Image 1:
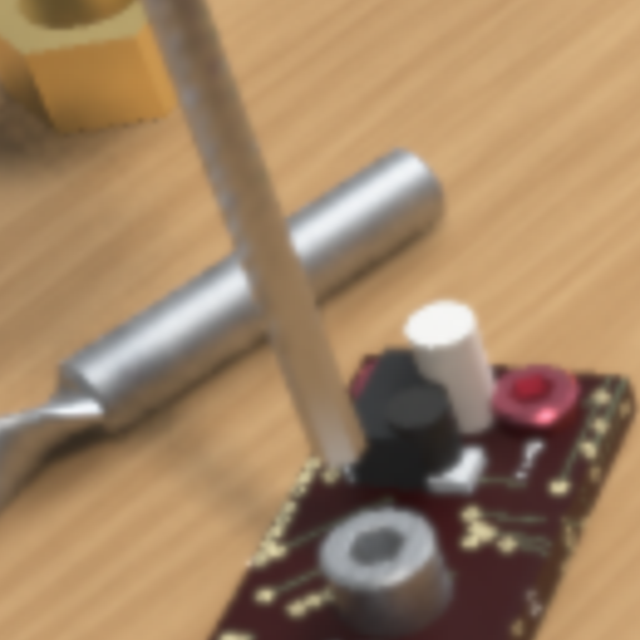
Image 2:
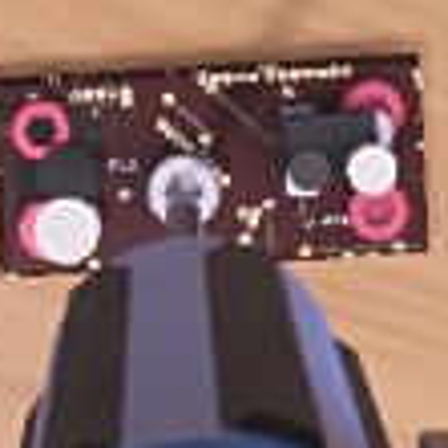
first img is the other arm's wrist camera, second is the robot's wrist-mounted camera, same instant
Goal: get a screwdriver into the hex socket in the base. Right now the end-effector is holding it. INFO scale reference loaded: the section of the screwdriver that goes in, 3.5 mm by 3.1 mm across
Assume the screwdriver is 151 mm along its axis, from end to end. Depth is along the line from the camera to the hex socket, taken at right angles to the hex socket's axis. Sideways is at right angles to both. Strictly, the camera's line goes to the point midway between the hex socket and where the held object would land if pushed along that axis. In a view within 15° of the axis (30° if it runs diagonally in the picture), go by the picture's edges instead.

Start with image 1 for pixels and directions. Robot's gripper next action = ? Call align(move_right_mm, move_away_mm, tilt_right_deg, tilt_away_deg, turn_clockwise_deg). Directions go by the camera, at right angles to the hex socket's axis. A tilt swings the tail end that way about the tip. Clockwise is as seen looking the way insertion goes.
align(0.0, 0.1, 0, 0, 0)
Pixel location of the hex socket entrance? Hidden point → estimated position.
[375, 544]
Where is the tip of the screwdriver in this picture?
[340, 452]
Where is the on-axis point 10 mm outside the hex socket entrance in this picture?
[334, 436]
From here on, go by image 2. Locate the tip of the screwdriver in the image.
[183, 204]
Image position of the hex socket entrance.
[183, 192]
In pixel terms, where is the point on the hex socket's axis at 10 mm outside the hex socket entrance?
[184, 205]
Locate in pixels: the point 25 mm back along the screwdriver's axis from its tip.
[185, 243]
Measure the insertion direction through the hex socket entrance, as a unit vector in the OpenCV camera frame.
[0.02, -0.12, 0.99]
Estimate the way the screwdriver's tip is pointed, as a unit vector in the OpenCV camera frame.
[0.02, -0.12, 0.99]
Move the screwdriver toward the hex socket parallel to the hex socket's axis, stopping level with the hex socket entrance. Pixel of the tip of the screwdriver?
[182, 192]
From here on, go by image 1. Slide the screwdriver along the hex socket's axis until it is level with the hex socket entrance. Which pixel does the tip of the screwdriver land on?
[375, 546]
